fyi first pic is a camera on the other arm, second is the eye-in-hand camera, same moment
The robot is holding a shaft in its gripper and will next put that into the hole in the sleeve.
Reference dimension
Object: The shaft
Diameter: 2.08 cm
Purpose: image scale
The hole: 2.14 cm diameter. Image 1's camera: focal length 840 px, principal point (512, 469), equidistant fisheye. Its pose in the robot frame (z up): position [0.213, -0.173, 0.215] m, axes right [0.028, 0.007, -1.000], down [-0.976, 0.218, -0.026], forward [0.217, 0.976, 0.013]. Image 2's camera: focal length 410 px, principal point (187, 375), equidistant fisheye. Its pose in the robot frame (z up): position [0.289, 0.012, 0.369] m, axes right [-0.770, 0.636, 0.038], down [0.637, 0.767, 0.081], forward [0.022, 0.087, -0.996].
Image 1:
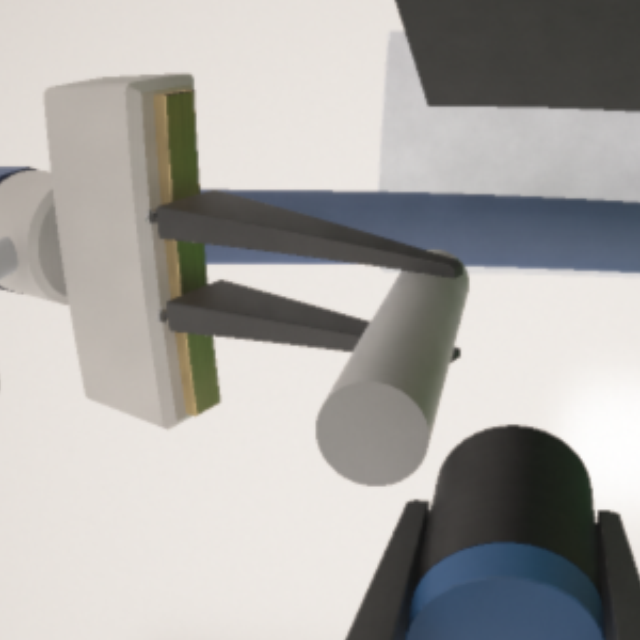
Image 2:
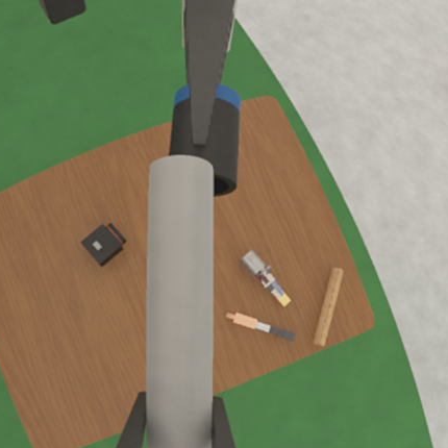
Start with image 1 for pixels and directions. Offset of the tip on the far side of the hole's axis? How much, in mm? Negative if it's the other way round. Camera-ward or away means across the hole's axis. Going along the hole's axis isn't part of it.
-3.0

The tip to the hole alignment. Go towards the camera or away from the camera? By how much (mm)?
Away, 3.0 mm

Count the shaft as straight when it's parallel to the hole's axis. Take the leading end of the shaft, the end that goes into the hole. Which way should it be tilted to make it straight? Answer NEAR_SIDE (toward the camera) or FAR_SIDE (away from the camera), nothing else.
FAR_SIDE

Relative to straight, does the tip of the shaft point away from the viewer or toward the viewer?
toward

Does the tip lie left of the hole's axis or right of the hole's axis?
Left
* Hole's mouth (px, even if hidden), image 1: (514, 493)
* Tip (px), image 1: (371, 435)
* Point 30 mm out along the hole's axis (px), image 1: (518, 415)
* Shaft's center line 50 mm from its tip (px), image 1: (408, 344)
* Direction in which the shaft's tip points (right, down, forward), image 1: [-0.02, 0.46, -0.89]
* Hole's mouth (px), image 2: (201, 185)
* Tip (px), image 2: (181, 168)
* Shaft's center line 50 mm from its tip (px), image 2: (179, 318)
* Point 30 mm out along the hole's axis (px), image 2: (196, 258)
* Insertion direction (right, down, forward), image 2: [0.07, -0.99, -0.09]
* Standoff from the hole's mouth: 4.6 mm
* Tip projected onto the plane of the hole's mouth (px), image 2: (182, 156)
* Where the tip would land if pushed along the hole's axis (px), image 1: (366, 448)

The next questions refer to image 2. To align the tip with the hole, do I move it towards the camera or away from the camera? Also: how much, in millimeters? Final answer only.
Away, 25.8 mm

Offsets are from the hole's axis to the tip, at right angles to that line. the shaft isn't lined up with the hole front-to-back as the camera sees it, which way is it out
forward, toward the camera
